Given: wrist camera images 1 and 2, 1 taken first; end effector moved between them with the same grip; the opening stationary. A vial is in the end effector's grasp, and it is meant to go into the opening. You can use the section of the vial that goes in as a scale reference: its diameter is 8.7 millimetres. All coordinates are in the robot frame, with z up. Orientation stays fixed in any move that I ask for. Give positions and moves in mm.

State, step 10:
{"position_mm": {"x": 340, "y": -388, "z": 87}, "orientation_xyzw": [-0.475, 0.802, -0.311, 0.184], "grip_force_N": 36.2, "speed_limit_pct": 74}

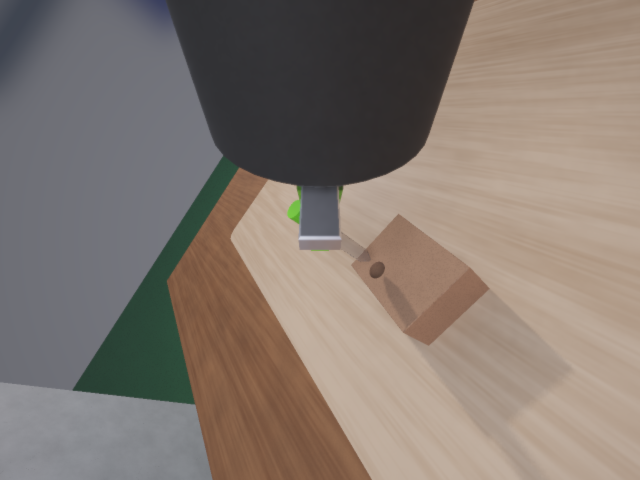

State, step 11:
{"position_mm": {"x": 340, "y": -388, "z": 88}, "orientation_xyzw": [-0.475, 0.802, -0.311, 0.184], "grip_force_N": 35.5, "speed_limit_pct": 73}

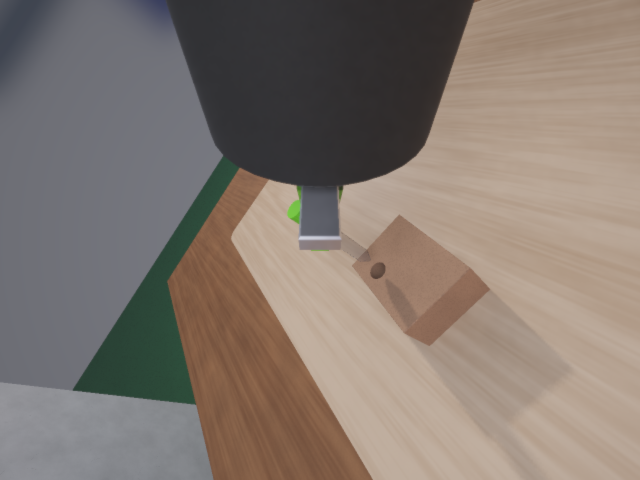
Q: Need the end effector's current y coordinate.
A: -388 mm
